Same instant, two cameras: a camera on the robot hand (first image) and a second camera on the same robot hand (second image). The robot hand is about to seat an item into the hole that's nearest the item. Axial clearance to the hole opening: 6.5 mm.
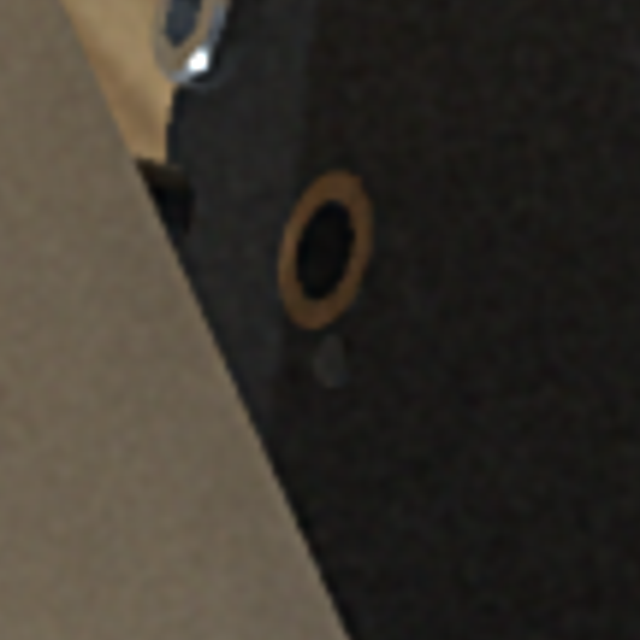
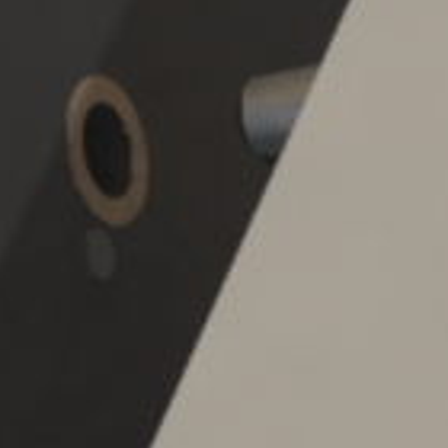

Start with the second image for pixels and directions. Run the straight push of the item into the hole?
Yes. It's lined up and straight, so slide it straight in.
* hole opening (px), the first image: (325,250)
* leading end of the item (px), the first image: (178,212)
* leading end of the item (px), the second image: (251,122)
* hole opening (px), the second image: (107,150)
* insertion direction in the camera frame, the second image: [-0.94, 0.17, 0.29]
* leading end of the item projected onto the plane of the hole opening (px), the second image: (108,149)
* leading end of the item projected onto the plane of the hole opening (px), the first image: (325,247)

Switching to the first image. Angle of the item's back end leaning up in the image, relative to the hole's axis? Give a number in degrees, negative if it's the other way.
0.0
